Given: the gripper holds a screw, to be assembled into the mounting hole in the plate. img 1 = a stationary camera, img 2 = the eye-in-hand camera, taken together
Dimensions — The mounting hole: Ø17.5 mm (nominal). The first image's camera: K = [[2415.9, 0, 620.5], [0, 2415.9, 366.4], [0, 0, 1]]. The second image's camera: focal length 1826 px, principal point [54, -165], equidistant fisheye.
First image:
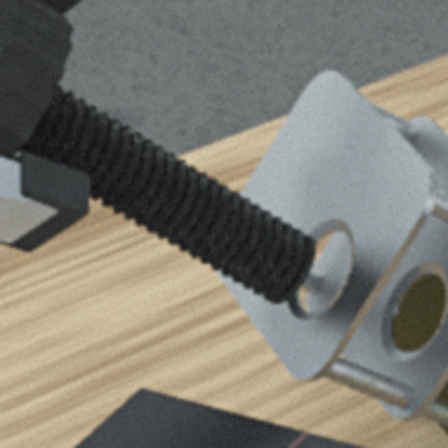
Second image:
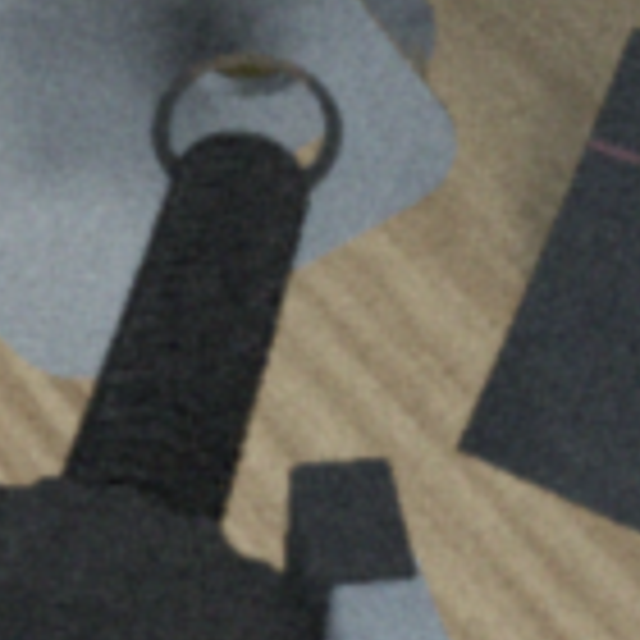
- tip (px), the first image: [294, 271]
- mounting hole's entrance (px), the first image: [319, 269]
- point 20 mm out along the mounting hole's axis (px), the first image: [239, 234]
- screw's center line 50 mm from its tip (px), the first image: [82, 146]
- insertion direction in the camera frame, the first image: [0.70, 0.32, 0.63]
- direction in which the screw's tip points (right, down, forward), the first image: [0.73, 0.45, 0.51]
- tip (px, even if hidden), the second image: [243, 183]
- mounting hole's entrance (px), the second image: [247, 135]
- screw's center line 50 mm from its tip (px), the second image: [139, 506]
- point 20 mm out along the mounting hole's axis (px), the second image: [246, 241]
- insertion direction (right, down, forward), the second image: [0.09, -0.41, 0.91]
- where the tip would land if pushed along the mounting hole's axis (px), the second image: [243, 168]
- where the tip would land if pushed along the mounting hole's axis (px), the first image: [305, 276]
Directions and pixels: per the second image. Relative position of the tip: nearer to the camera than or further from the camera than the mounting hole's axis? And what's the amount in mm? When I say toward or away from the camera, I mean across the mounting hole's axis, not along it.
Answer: further, 4.4 mm
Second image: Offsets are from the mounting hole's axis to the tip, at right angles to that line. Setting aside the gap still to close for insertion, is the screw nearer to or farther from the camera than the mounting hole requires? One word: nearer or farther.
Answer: farther
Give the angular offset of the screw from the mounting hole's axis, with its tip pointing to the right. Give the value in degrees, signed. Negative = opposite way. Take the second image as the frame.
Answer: 10.3
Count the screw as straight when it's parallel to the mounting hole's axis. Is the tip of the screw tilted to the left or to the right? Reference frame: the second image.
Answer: The tip is tilted to the right.
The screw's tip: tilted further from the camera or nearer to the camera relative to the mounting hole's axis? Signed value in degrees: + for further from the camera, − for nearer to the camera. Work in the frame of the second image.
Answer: -2.5
